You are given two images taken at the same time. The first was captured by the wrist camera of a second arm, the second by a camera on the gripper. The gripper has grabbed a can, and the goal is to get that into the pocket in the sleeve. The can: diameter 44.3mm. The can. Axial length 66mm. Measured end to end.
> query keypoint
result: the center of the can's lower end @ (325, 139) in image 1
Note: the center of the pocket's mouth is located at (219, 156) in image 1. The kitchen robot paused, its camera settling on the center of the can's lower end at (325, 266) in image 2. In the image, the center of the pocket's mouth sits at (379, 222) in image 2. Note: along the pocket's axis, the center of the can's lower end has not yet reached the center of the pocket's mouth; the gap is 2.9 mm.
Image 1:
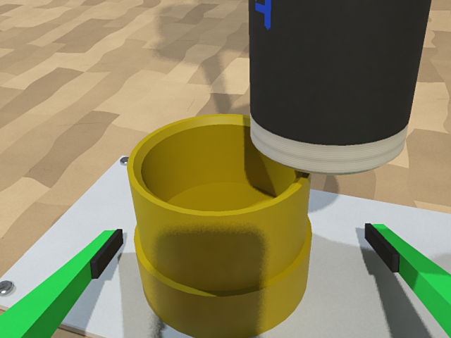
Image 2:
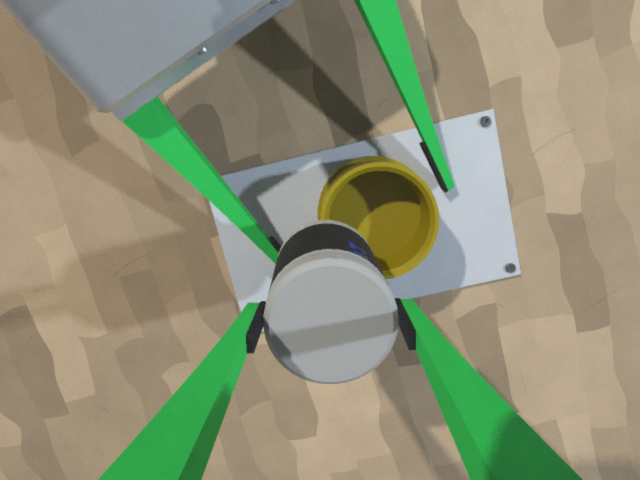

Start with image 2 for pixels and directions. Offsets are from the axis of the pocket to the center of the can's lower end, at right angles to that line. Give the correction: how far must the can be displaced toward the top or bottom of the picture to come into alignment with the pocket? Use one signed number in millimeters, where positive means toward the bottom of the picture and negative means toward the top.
-20 mm
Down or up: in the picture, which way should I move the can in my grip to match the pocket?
up
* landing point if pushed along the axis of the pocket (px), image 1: (324, 147)
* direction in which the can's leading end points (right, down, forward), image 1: [0.03, 0.86, 0.52]
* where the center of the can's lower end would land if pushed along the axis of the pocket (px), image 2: (325, 265)
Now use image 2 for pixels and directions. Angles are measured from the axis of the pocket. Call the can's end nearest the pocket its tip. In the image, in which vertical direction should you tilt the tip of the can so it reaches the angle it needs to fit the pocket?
Down
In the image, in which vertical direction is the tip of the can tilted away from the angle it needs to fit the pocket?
Up
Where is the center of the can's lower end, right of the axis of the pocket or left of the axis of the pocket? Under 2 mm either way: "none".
left
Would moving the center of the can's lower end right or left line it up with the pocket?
right
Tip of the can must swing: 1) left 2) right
2
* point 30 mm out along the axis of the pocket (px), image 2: (387, 234)
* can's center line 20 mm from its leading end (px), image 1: (330, 74)
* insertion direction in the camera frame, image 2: [0.02, -0.19, 0.98]
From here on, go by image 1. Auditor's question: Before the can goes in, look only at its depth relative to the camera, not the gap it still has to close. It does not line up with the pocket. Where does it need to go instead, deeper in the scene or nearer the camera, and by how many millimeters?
Nearer the camera, 6 mm
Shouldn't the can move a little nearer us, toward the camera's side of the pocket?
Yes
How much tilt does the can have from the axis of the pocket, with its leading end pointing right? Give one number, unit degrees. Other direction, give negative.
1
